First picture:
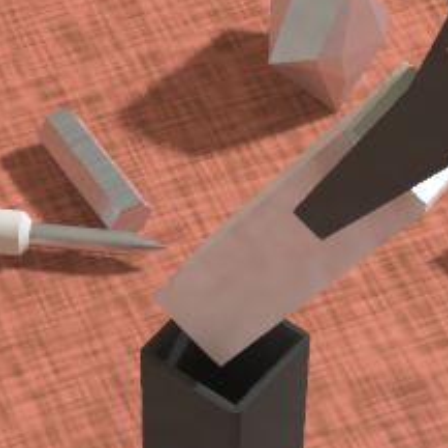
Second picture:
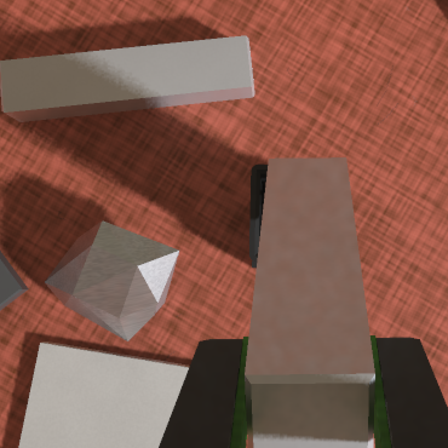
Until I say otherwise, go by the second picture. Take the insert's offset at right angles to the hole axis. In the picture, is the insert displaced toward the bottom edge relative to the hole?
No
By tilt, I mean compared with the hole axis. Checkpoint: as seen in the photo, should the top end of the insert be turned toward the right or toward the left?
right
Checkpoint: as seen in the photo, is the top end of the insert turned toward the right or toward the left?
left
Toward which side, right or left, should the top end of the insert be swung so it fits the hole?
right
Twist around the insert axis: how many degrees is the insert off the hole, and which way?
2°, counterclockwise
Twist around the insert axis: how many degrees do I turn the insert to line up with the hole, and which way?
2°, clockwise
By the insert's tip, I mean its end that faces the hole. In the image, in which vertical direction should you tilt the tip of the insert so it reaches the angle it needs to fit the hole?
Down
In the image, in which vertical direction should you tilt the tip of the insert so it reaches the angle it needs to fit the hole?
Down
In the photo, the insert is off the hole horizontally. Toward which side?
The right side
